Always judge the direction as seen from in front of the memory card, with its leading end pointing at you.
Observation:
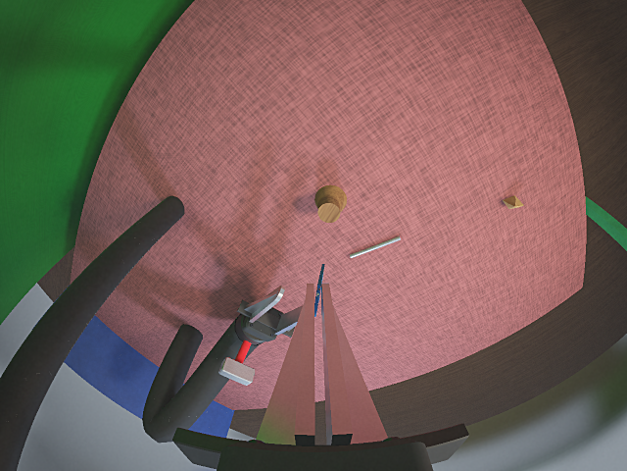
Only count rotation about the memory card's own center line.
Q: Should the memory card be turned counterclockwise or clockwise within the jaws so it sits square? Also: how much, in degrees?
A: 7° clockwise
